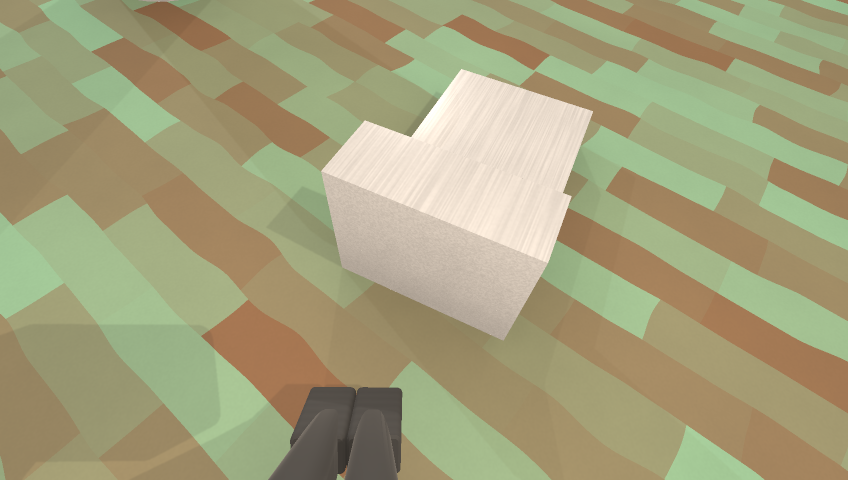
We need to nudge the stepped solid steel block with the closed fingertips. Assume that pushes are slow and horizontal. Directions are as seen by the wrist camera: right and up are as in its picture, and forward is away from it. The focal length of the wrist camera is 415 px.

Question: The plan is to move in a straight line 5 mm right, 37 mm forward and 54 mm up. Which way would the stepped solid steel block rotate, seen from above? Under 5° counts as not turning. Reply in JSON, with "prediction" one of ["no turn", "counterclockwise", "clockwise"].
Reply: {"prediction": "clockwise"}

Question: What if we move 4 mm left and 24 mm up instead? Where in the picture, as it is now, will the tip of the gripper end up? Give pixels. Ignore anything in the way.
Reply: [340, 296]

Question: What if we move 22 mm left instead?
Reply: [258, 402]
